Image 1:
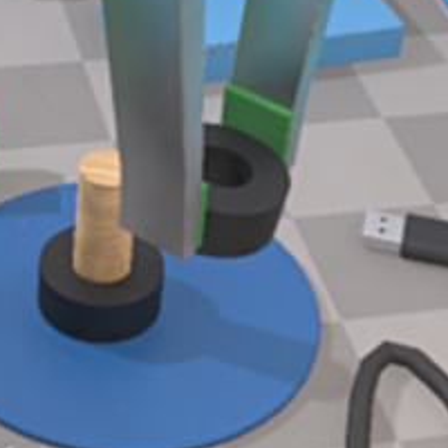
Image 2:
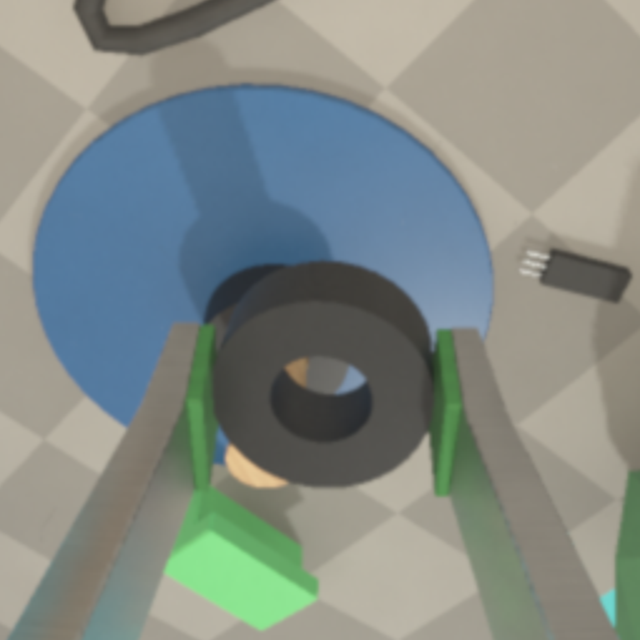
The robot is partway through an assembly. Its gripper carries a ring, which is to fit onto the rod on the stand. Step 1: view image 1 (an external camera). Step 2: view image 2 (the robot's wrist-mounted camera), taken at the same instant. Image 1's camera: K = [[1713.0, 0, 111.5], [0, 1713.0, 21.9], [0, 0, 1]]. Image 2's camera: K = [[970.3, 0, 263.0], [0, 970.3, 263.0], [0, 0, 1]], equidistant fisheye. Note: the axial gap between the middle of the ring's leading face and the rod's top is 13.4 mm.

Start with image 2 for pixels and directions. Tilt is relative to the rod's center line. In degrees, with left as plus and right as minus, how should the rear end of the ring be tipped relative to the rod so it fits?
-5°
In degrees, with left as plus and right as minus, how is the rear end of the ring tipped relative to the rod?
+5°
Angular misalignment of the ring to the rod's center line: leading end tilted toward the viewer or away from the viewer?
Away
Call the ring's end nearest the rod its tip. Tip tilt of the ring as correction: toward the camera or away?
As correction, the tip should be tilted 7° toward the camera.
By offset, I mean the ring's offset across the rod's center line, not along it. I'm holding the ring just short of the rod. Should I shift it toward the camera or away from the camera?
I should shift it away from the camera.
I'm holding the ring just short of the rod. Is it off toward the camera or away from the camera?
It's off toward the camera.
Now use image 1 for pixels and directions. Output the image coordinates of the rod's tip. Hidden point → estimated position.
(108, 167)
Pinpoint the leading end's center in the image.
(207, 211)
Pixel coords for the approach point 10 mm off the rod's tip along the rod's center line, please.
(110, 137)
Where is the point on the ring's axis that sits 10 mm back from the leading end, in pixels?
(216, 180)
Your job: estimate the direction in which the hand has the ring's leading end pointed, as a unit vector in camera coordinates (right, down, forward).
[-0.20, 0.82, 0.54]
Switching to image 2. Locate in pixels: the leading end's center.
(328, 353)
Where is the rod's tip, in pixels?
(264, 460)
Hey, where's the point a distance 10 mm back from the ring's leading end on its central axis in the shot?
(323, 386)
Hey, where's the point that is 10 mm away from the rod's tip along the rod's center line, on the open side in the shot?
(261, 496)
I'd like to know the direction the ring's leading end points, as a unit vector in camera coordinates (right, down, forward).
[0.14, -0.44, 0.89]
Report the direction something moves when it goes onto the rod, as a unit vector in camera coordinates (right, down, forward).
[0.06, -0.54, 0.84]
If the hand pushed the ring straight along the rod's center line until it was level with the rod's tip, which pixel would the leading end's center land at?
(329, 307)
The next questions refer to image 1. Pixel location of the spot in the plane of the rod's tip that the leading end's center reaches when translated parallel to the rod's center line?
(202, 253)
